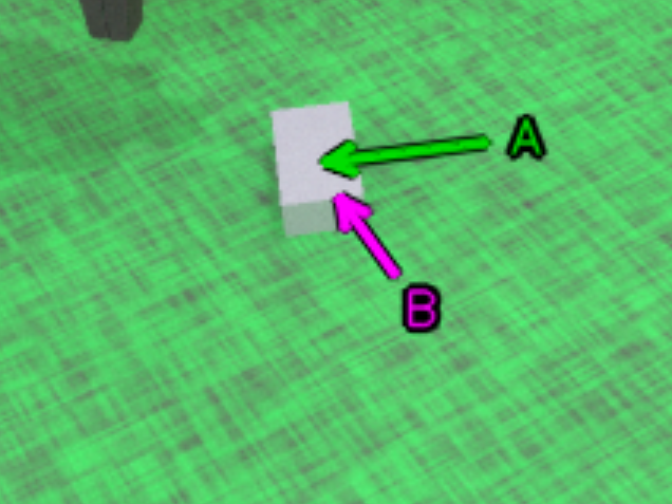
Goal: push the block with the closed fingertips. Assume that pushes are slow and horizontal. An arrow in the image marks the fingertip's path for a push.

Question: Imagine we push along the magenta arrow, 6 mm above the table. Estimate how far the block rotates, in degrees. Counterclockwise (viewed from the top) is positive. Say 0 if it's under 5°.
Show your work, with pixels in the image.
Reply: The push goes from (394, 273) to (340, 199).
In the image, it goes mostly up.
The center of mass is at (317, 167).
The push's line passes through the center of mass.
Pushing up, through the center of mass, slides it with almost no turn.
Answer: 0
